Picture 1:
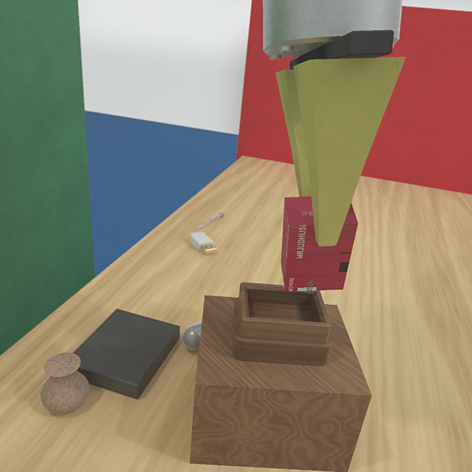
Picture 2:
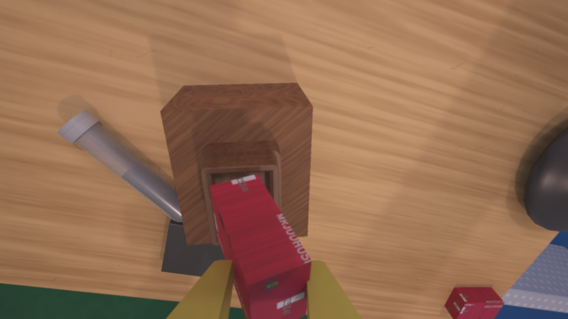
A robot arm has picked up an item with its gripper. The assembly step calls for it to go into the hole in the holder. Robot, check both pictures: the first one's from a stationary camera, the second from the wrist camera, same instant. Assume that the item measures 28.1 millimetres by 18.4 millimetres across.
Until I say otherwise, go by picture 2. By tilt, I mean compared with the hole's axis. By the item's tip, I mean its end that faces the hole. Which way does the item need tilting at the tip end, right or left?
Right

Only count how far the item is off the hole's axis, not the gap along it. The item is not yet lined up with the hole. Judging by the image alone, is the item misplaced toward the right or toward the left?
Toward the left

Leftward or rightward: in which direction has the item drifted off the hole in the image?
Leftward

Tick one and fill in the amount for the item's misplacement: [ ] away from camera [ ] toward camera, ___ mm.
Toward camera, 12 mm

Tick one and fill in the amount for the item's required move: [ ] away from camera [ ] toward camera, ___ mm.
Away from camera, 12 mm

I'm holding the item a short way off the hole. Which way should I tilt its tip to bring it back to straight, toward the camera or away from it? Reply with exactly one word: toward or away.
away
